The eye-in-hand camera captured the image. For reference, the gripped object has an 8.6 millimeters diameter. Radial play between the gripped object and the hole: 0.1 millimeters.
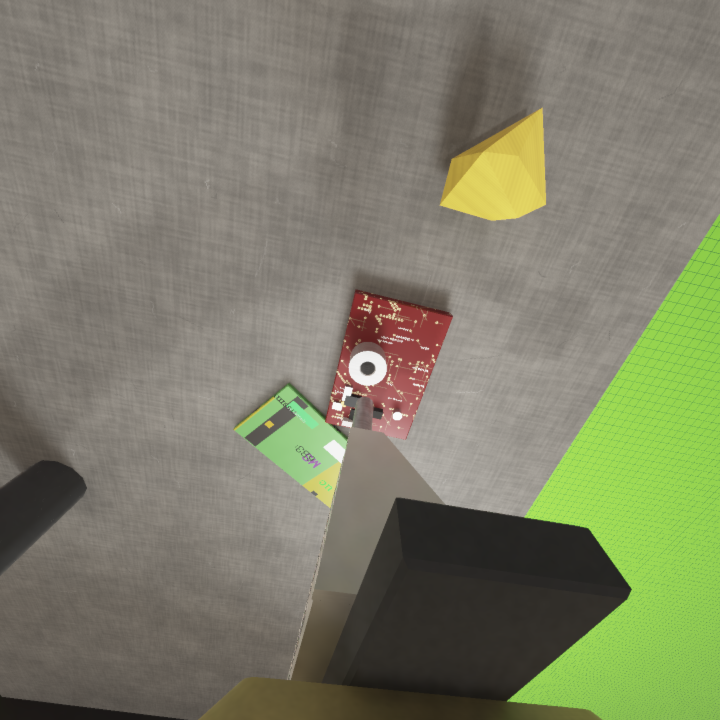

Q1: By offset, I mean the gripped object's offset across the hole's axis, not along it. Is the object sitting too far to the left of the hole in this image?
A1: Yes
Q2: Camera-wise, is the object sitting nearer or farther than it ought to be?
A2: farther
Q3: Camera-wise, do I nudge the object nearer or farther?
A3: nearer
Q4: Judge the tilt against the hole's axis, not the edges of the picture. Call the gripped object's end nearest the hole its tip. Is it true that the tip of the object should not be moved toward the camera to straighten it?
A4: No
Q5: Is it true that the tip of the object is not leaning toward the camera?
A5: Yes
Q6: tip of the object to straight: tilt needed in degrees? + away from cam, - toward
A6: -5°
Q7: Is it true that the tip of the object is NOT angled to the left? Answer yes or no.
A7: yes
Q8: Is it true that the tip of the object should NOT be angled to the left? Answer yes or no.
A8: no
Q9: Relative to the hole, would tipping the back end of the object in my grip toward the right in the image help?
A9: Yes
